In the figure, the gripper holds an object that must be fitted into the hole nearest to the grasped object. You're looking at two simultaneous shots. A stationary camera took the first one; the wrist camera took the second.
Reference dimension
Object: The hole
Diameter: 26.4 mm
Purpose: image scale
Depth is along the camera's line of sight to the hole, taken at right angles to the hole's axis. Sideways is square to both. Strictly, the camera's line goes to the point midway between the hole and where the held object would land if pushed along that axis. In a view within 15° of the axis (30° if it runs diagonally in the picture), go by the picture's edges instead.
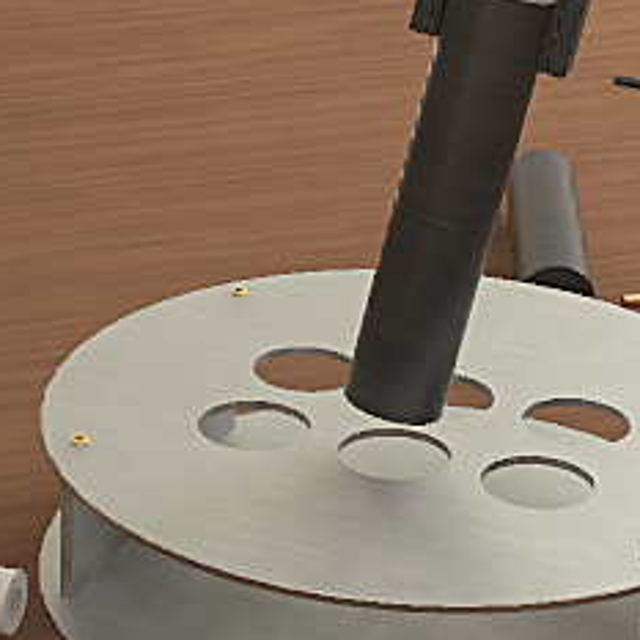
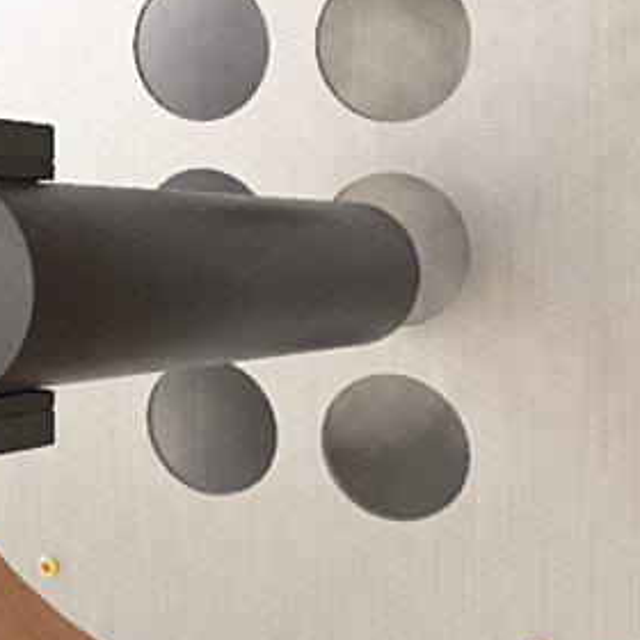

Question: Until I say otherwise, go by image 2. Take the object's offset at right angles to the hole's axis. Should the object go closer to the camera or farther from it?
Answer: Closer
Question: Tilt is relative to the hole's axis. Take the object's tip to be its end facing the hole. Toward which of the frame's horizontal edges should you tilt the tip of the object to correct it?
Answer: Toward the top edge
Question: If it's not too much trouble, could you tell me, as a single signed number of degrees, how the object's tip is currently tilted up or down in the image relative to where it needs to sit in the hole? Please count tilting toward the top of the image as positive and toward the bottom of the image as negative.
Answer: -11°
